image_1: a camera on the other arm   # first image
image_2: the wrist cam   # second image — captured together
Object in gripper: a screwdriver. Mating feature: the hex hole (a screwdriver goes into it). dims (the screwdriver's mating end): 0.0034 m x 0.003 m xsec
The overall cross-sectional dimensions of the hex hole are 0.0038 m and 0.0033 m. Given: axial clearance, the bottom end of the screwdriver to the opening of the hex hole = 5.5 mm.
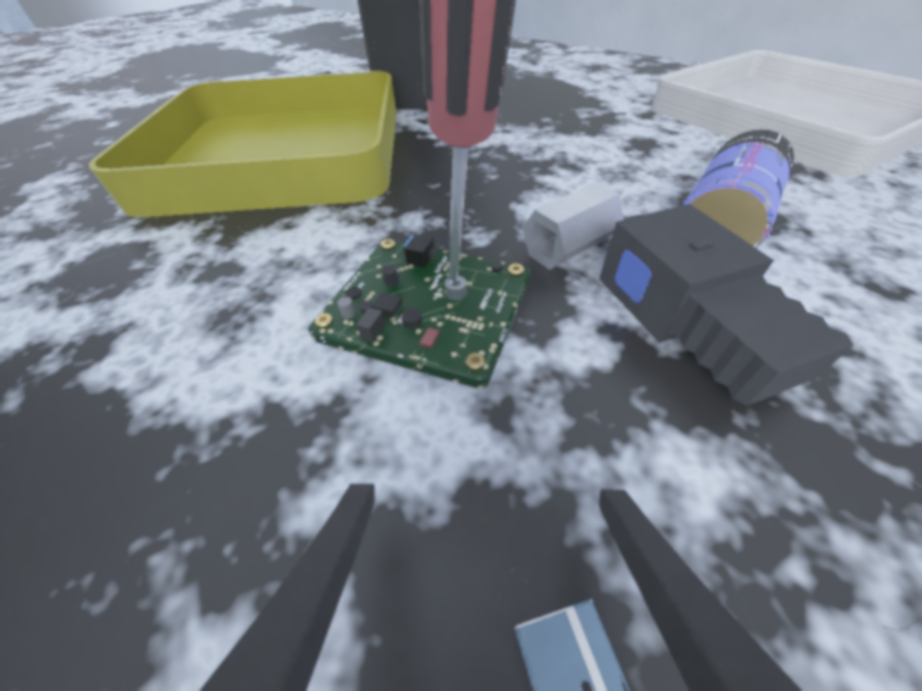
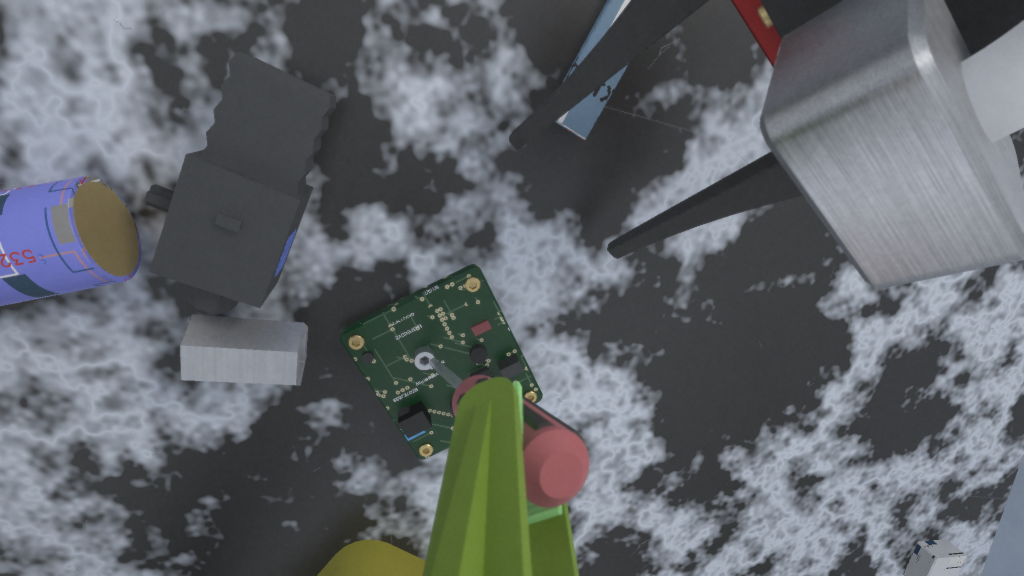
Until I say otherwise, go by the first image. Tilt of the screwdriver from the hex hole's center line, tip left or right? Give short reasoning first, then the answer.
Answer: Tip at (453, 277)
50 mm back along its center line: (459, 159)
If it were straight, that would be at (443, 124)
The difference has a component of 13.6 px right
At about 4.05 px/mm, that's 13.6 / 4.05 = 3.4 mm
Its back end leans asin(3.4 / 50) = 4° that way, so its tip points left
Answer: left
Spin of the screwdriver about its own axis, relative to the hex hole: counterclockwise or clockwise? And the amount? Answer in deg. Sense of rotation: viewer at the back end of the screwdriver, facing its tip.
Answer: Unclear from this view: probably between 7° clockwise and 21° counterclockwise. I'd look again from closer, or from another side.
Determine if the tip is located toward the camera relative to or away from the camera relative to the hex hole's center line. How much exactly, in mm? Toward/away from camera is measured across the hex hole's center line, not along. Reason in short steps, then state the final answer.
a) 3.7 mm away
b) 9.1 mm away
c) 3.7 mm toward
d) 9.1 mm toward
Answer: The first image: tip at (453, 277), hex hole at (455, 282)
The second image: tip at (433, 361), hex hole at (424, 361)
Let g be the gap along the axis, d the offset away from the first image's camera, and s the offset to the right in the first image
s ≈ -0.7 mm
In the first image it looks 1.9 mm out along the axis: 0.77 g + 0.64 d = 1.9
In the second image it looks 3.1 mm across the axis (right is positive): -0.7 d - 0.71 s = 3.1
Solving: g = 5.6 mm, d = -3.7 mm
Answer: c
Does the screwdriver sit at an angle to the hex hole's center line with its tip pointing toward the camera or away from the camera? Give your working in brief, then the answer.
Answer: If it were straight, the screwdriver would be seen about 51° from end-on
It's seen about 33° from end-on
Its back end leans 51 - 33 = 18° toward the camera, so its tip points away from the camera
Answer: away
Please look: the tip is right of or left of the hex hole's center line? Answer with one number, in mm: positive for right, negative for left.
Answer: -0.7
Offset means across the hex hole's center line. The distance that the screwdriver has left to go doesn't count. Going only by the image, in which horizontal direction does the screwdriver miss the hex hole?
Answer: Leftward
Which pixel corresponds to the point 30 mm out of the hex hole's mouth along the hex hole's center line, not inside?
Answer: (451, 208)
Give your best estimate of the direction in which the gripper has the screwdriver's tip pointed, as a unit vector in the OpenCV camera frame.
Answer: [-0.05, 0.39, 0.92]
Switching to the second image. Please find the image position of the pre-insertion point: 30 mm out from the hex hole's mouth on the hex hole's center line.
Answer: (428, 402)
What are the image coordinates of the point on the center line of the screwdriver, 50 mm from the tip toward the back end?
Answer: (468, 393)
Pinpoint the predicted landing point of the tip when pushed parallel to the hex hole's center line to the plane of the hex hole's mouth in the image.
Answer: (432, 355)
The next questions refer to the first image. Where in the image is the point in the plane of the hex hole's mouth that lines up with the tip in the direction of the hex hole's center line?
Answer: (454, 289)
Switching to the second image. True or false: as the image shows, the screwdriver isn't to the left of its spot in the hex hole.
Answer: True
